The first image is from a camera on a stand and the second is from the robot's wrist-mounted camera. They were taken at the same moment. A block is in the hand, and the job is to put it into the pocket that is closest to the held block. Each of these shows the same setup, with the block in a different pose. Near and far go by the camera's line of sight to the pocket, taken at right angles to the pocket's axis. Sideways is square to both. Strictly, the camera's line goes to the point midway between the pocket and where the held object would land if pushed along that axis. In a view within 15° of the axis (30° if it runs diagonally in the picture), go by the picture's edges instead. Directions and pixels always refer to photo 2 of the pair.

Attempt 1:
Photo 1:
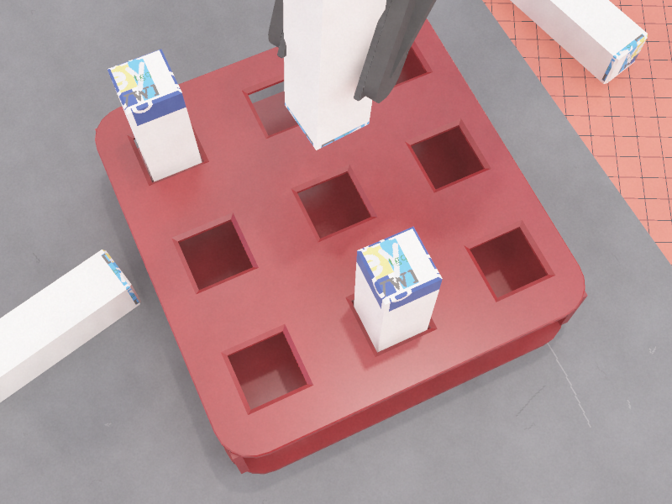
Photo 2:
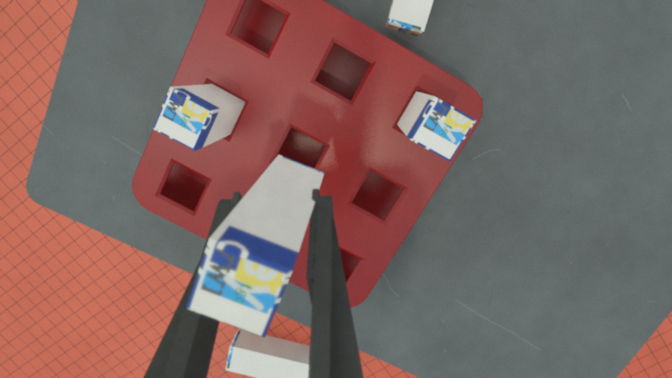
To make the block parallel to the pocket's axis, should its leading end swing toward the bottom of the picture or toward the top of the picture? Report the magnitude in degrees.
3 degrees down
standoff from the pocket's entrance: 49.6 mm

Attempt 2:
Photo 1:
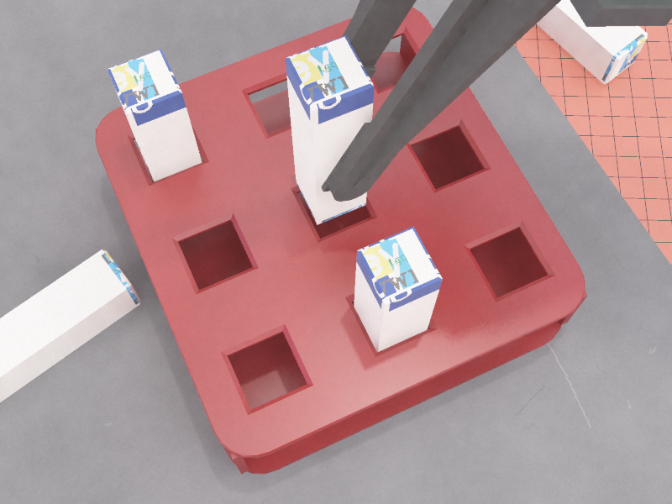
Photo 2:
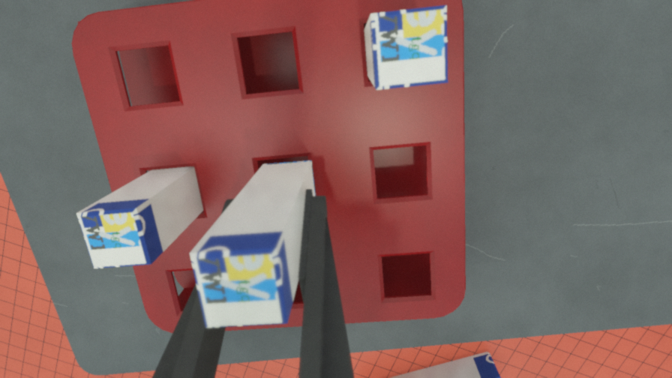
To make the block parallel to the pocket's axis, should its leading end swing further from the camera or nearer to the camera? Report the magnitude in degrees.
0 degrees
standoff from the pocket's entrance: 2.2 mm

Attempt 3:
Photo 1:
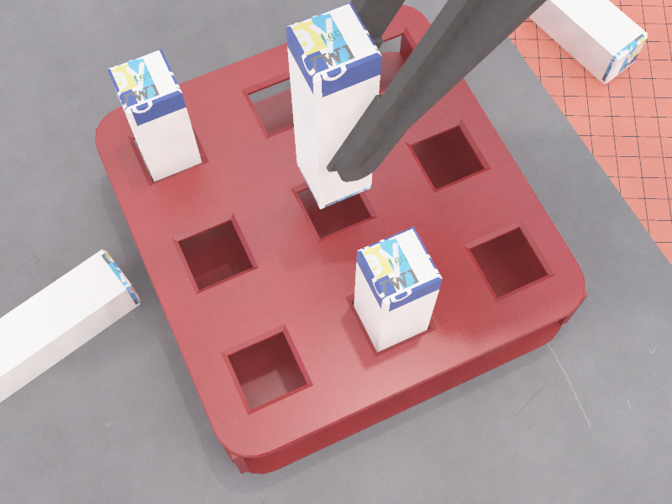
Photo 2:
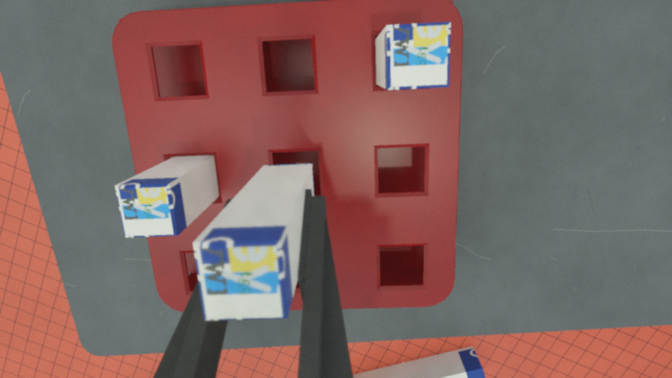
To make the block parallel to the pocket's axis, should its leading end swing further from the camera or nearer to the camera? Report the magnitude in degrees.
0 degrees
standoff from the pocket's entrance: 19.0 mm

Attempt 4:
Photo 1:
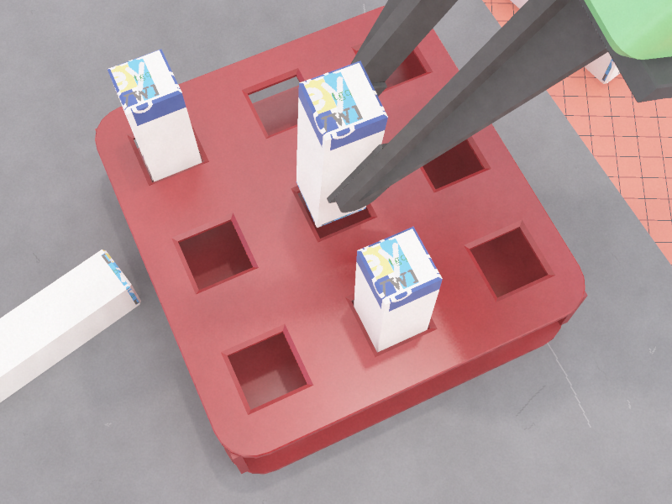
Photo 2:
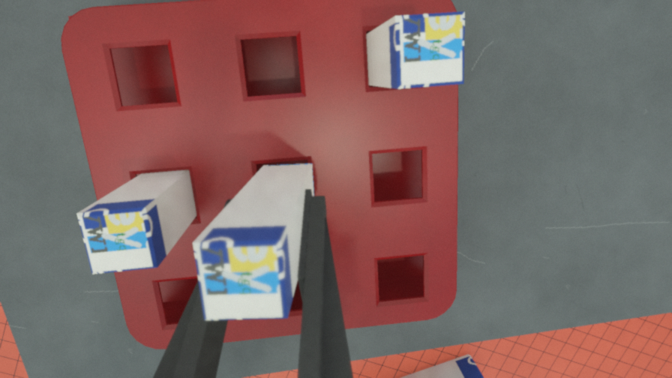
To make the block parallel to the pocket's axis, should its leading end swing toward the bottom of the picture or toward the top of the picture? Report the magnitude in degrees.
1 degree down
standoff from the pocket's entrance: 1.1 mm

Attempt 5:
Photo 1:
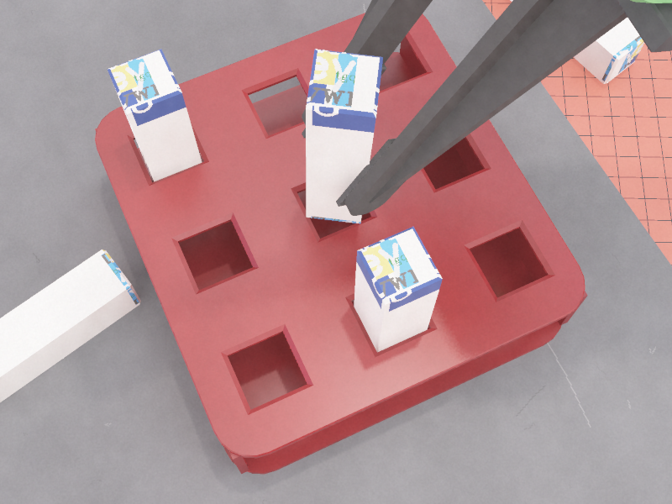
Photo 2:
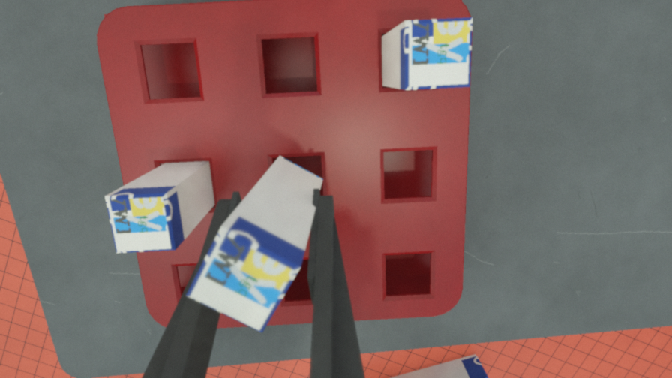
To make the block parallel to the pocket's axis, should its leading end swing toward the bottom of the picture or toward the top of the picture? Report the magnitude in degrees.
0 degrees
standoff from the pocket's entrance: 8.6 mm
